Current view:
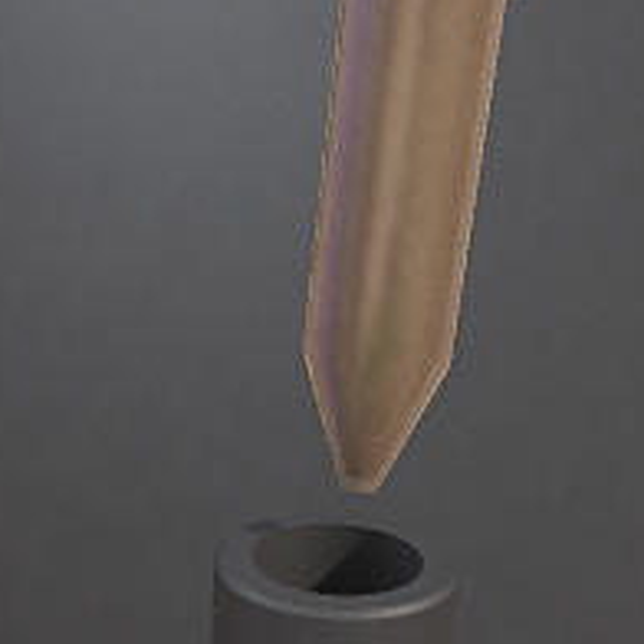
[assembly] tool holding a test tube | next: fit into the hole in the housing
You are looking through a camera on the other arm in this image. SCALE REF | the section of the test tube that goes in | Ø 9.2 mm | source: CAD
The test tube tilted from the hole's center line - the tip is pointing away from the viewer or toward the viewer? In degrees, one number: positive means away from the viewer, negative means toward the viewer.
-7
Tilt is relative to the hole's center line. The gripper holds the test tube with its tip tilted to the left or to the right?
The tip is tilted to the left.
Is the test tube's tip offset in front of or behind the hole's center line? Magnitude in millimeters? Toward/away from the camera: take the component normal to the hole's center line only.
1.6 mm behind
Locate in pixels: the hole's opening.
(337, 558)
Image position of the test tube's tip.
(359, 487)
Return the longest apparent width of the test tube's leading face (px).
35
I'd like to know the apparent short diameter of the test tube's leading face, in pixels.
9
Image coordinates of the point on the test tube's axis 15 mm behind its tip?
(391, 242)
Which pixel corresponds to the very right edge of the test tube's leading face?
(376, 489)
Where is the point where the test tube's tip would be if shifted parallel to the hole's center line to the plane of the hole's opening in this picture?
(353, 549)
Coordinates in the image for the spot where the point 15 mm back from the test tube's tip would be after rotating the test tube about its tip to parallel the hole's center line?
(379, 247)
